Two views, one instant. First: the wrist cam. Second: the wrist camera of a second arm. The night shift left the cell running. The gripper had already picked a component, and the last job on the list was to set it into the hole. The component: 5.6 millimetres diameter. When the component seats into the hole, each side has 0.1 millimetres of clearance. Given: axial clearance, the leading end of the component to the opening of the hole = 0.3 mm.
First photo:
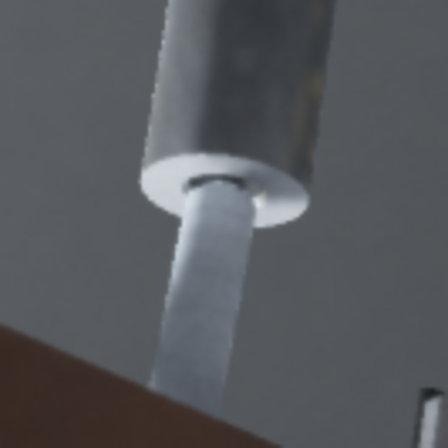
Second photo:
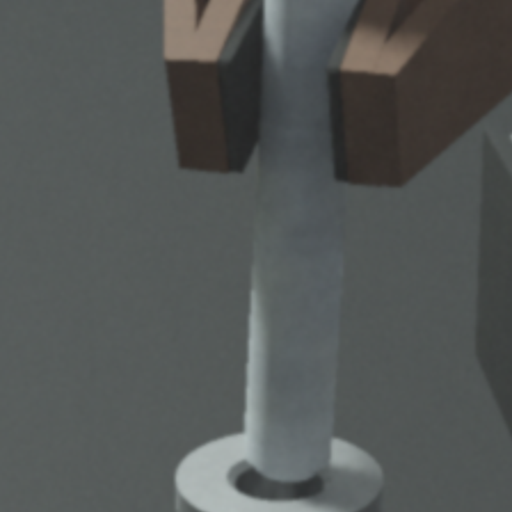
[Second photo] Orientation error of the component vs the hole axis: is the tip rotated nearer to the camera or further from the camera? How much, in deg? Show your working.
Tip at (286, 470)
20 mm back along its center line: (302, 173)
If it were straight, that would be at (286, 180)
The difference has a component of 8.3 px further from the camera
At about 5.47 px/mm, that's 8.3 / 5.47 = 1.5 mm
Its tail end leans asin(1.5 / 20) = 4° that way, so its tip points nearer to the camera
So: nearer, 4°

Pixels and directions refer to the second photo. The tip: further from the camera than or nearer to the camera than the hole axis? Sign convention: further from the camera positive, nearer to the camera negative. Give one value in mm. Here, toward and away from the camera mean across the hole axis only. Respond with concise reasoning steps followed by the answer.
The second photo: tip at (286, 470), hole at (279, 476)
The first photo: tip at (223, 193), hole at (224, 192)
Let g be the gap along the axis, d the offset away from the second photo's camera, and s the offset to the right in the second photo
s ≈ 0.5 mm
In the second photo it looks 0.4 mm out along the axis: 0.89 g + 0.46 d = 0.4
In the first photo it looks 0.0 mm across the axis (right is positive): -0.84 d + 0.55 s = 0.0
Solving: g = 0.3 mm, d = 0.3 mm
So: 0.3

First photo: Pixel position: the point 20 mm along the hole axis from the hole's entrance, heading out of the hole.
(188, 431)

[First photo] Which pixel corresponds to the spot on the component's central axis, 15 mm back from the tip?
(191, 365)

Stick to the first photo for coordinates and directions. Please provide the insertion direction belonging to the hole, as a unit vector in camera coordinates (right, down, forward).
[0.15, -0.97, 0.18]

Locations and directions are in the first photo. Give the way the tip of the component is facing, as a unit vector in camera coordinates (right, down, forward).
[0.19, -0.95, 0.26]

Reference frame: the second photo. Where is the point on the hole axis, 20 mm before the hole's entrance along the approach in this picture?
(278, 187)

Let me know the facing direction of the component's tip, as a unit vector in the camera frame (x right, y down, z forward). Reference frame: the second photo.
[-0.01, 0.94, 0.35]

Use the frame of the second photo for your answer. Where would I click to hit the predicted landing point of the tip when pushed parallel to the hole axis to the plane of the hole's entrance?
(286, 474)

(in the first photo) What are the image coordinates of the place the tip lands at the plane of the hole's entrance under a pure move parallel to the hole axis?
(224, 189)

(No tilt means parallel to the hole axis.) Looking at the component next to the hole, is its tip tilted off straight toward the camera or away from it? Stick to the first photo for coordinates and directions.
Its tip is tilted off away from the camera.
